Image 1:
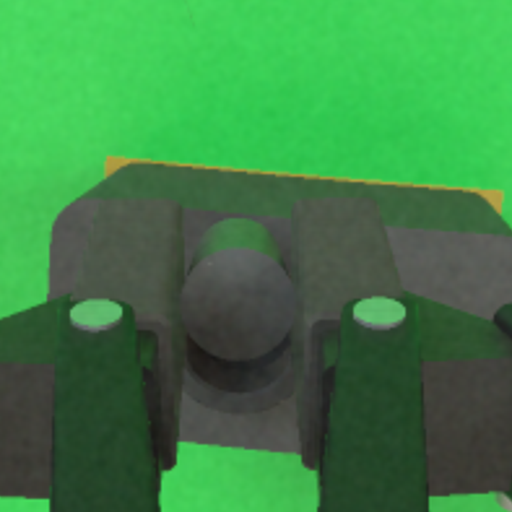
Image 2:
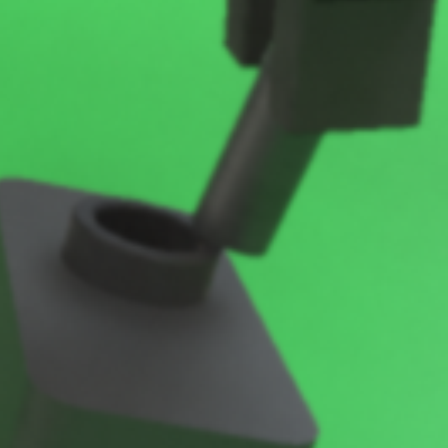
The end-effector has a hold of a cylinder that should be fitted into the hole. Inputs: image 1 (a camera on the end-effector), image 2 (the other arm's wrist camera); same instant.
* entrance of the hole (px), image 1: (237, 343)
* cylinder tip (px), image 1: (237, 261)
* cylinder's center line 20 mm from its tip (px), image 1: (237, 282)
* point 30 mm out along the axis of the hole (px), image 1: (214, 420)
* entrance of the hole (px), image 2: (147, 226)
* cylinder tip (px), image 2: (229, 234)
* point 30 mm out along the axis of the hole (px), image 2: (206, 27)
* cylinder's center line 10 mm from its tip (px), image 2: (257, 174)
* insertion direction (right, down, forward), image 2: [-0.24, 0.92, 0.30]
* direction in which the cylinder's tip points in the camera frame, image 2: [-0.35, 0.87, 0.35]
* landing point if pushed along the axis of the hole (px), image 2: (227, 240)
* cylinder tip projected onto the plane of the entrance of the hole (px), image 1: (238, 259)
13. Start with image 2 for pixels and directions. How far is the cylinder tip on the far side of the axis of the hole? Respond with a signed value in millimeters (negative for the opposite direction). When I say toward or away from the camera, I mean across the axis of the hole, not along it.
+4.5
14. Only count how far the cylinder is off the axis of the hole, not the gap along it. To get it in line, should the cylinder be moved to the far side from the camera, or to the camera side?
To the camera side, 4.5 mm.
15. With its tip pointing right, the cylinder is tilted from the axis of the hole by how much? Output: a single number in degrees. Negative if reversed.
-7
